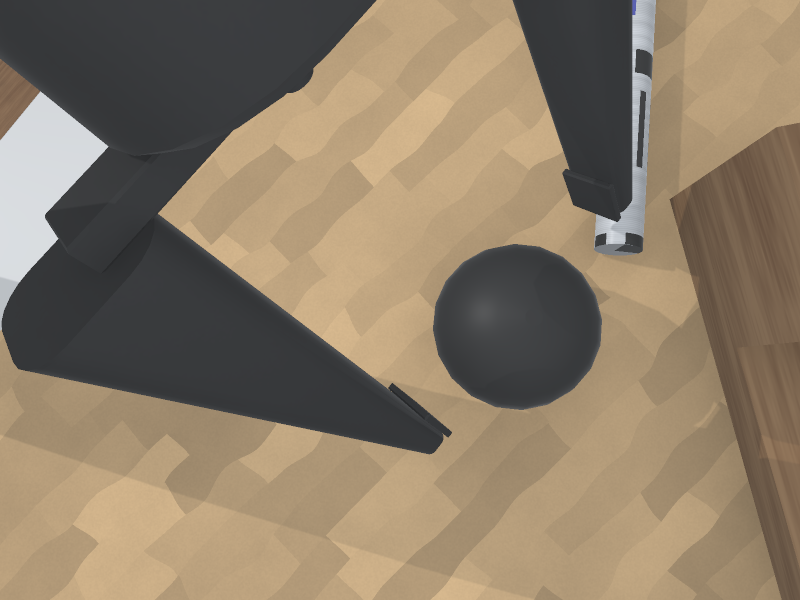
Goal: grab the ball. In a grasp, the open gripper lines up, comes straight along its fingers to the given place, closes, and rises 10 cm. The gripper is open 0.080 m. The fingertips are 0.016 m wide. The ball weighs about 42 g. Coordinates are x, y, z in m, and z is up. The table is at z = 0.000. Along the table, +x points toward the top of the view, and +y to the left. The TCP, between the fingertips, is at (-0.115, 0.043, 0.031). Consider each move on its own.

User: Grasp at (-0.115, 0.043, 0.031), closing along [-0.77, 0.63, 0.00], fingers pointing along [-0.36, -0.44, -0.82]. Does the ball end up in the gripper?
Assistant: Yes.

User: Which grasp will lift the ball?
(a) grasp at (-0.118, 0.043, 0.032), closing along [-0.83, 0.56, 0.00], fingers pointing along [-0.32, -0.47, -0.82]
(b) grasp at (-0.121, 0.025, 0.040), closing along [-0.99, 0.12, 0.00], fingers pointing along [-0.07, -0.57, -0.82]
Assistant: (a)

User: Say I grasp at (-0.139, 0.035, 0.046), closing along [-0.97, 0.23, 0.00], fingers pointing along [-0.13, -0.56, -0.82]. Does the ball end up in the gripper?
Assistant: No
